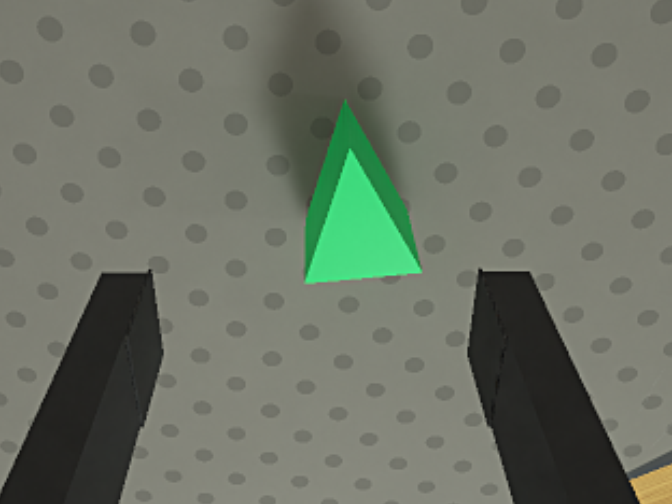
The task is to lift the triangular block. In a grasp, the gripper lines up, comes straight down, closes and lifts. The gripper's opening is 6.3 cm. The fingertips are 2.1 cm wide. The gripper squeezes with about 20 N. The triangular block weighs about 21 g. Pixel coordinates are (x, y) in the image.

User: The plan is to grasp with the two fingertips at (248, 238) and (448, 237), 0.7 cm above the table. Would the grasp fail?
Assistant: No
